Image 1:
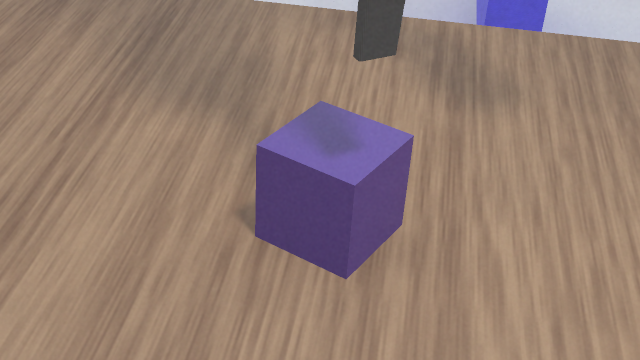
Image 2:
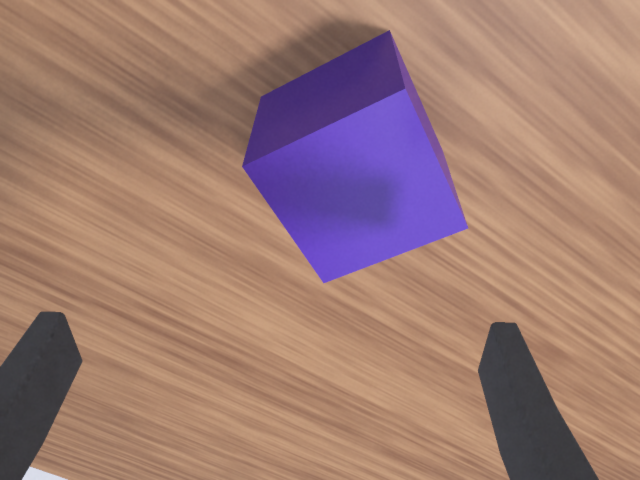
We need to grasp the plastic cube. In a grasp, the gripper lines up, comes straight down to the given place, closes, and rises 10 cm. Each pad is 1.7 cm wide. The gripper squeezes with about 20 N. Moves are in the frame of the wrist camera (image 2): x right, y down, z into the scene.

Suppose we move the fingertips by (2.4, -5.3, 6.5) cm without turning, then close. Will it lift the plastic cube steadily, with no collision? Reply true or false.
true
